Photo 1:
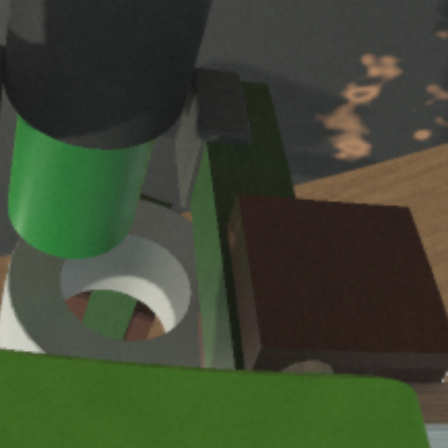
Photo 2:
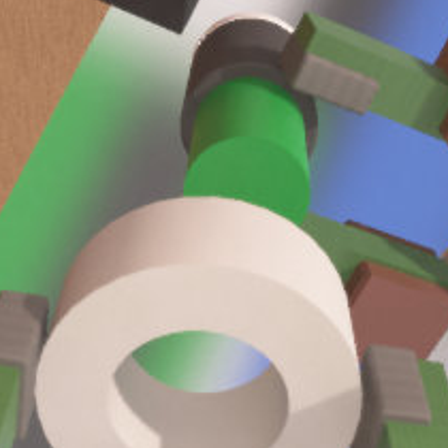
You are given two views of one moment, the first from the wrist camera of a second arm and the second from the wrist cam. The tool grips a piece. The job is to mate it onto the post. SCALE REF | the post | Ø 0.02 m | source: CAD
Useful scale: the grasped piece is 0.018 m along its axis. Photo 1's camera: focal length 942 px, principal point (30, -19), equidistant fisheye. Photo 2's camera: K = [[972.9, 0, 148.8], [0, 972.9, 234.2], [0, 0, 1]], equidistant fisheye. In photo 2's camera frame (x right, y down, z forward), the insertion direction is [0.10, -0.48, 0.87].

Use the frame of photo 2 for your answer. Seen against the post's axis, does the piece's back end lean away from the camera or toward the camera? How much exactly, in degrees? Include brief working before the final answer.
Leading end at (202, 327)
10 mm back along its center line: (200, 368)
If it were straight, that would be at (198, 369)
The difference has a component of 1.0 px toward the camera
At about 5.95 px/mm, that's 1.0 / 5.95 = 0.2 mm
Its back end leans asin(0.2 / 10) = 1° that way, so its leading end points away from the camera
Answer: toward, 1°
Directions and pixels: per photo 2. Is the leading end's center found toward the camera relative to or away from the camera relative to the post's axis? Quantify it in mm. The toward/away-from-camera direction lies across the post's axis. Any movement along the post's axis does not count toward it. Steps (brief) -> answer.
Photo 2: leading end at (202, 327), post at (246, 195)
Photo 1: leading end at (126, 285), post at (70, 208)
Let g be the gap along the axis, d the offset away from photo 2's camera, and s the offset to the right in photo 2
s ≈ -5.1 mm
In photo 2 it looks 19.1 mm out along the axis: 0.44 g + 0.9 d + 0.03 s = 19.1
In photo 1 it looks 11.8 mm out along the axis: 0.63 g + 0.21 d + 0.75 s = 11.8
Solving: g = 21.1 mm, d = 11.1 mm
Answer: away, 11.1 mm
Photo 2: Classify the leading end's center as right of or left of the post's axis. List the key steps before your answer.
Leading end at (202, 327), post at (246, 195)
Gap along the axis ≈ 21.0 mm
Pushed straight on, it lands at (210, 255)
Its miss has a component of 31.9 px left
Scale that way ≈ 6.29 px/mm
Offset = 31.9 / 6.29 = 5.1 mm
Answer: left
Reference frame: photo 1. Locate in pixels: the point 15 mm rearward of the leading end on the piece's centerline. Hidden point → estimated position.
(110, 329)
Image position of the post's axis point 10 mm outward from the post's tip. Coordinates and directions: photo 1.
(63, 244)
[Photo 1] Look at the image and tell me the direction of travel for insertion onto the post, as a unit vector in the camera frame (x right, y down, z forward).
[0.09, -0.79, -0.61]
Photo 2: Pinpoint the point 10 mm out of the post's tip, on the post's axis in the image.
(245, 225)
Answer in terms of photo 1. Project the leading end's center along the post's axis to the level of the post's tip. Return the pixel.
(147, 212)
